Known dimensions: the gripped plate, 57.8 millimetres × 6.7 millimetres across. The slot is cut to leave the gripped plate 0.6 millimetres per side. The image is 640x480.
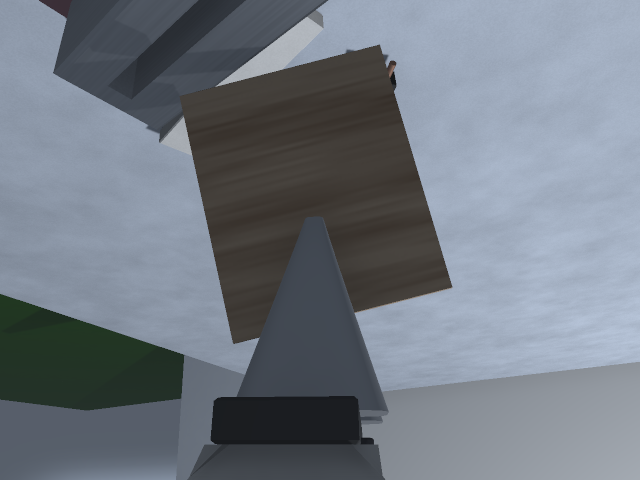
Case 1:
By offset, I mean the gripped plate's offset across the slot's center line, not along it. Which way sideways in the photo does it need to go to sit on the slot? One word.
left
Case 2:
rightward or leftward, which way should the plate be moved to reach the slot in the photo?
leftward
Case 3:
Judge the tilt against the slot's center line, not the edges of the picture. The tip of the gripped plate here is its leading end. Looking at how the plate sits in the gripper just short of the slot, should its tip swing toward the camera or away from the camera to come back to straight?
Its tip should swing 14° away from the camera.
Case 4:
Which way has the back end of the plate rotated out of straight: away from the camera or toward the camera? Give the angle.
Away from the camera, 14°
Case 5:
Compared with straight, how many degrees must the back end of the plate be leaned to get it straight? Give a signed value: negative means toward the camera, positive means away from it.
-14°
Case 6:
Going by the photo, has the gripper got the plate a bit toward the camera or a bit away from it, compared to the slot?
A bit away from the camera, 4 mm.
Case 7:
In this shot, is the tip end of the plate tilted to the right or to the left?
It's tilted to the left.
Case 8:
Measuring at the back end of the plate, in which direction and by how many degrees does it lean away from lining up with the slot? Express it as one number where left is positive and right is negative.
-14°
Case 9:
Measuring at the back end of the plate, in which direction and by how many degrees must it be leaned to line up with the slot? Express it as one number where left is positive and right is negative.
+14°
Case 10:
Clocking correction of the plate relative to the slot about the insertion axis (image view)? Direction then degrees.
CCW 34 deg
